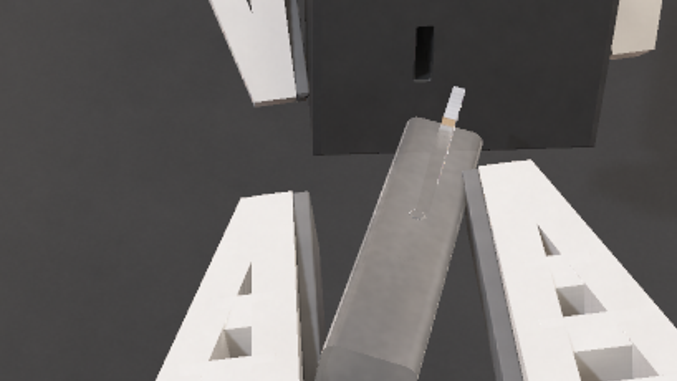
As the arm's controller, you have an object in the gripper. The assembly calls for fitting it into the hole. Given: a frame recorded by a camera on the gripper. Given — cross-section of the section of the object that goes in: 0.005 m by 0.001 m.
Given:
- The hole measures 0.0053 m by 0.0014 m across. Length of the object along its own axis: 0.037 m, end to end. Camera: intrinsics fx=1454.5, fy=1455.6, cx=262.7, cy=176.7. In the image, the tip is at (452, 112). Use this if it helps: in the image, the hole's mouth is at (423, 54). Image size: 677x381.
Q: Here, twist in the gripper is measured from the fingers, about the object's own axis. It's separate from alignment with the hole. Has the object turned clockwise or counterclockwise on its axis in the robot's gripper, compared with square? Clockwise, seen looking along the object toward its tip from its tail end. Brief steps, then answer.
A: Across its tip, its midline runs from (446, 111) to (458, 114)
Square in the fingers, that would run from (446, 112) to (458, 112)
So it's rolled about 19° clockwise
Answer: Clockwise
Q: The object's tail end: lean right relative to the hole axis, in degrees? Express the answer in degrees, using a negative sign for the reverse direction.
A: -14
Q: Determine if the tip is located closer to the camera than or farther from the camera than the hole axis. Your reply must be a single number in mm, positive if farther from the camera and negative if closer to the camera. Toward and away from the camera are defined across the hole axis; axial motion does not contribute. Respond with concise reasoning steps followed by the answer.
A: Tip at (452, 112), hole at (423, 54)
Gap along the axis ≈ 4.0 mm
Pushed straight in, it lands at (447, 82)
Its miss has a component of 31.7 px farther from the camera
Scale that way ≈ 9.65 px/mm
Offset = 31.7 / 9.65 = 3.3 mm
Answer: 3.3
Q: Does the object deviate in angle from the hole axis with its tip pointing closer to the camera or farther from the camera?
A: Farther
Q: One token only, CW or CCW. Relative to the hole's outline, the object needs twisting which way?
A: CCW
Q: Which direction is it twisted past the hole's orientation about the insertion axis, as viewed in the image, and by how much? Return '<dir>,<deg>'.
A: clockwise,9
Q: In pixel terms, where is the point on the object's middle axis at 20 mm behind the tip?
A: (409, 248)
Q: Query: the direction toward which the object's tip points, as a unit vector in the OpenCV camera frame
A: [0.26, -0.51, 0.82]
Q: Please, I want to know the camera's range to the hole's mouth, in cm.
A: 11.9 cm
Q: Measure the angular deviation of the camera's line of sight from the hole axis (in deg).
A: 37
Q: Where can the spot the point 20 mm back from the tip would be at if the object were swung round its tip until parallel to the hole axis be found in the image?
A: (487, 291)
